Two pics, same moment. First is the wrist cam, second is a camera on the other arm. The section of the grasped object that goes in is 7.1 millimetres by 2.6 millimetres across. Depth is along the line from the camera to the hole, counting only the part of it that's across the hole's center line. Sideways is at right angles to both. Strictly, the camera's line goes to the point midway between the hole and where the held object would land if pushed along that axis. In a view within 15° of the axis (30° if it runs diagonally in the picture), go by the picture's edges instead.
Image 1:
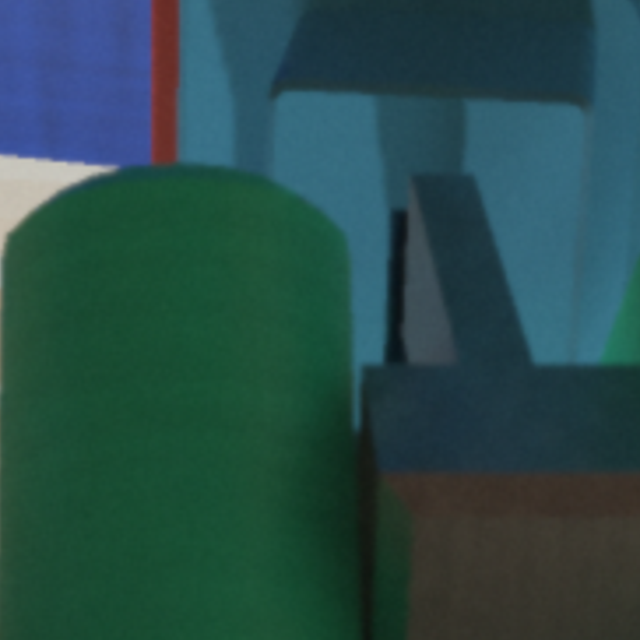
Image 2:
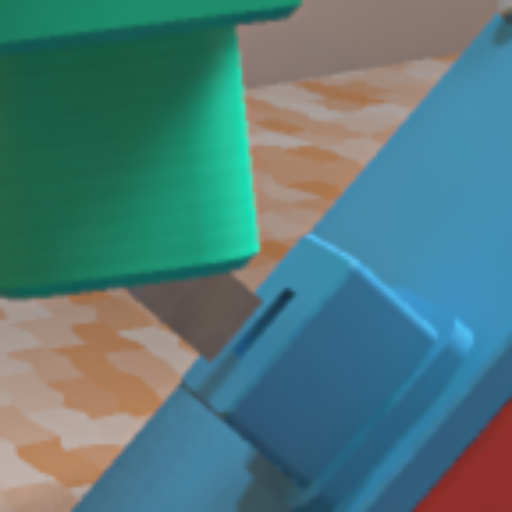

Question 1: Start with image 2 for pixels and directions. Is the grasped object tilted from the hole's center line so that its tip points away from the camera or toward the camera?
toward

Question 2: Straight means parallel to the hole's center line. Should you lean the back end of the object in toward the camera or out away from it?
toward

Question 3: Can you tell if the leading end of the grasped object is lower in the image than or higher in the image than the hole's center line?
lower

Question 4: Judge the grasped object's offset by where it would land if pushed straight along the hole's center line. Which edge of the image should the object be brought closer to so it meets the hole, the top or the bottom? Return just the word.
top

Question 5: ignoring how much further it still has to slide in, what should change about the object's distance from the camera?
make it closer
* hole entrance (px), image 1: (420, 292)
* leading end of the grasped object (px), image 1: (437, 255)
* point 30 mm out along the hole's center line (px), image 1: (354, 632)
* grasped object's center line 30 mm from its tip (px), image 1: (528, 600)
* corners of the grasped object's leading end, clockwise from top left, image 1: (410, 173), (473, 173), (464, 334), (403, 334)
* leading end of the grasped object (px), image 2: (234, 330)
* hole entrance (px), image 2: (263, 322)
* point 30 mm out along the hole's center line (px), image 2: (15, 104)
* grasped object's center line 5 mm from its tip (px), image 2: (192, 294)
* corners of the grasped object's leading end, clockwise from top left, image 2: (257, 298), (263, 301), (210, 363), (205, 359)
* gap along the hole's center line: 1 mm
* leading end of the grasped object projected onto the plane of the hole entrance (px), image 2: (244, 339)
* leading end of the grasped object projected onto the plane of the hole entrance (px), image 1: (439, 244)
